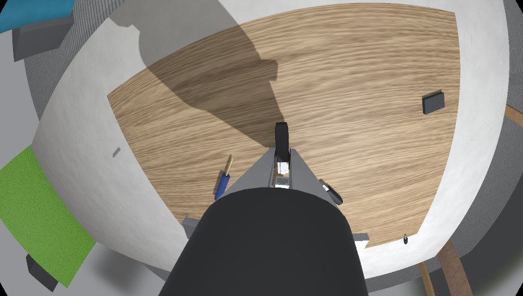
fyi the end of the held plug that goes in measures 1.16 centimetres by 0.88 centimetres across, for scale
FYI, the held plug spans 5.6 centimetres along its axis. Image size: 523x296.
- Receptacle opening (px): (282, 180)
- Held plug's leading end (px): (283, 172)
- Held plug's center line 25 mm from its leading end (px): (282, 151)
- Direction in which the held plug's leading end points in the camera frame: [0.08, 0.95, 0.32]
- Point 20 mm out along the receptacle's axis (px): (283, 166)
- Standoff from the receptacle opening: 12 mm
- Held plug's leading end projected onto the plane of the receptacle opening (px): (282, 180)
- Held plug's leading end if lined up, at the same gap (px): (283, 172)
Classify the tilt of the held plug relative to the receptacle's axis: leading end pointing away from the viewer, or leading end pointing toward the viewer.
Toward
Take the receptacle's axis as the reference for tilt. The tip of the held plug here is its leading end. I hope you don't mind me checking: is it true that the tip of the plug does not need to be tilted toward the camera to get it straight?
Yes
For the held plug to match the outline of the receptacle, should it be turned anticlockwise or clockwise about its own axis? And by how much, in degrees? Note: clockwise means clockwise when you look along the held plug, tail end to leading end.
Can't tell exactly from this view: probably between 24° clockwise and 13° anticlockwise. I'd look again from closer, or from another side.
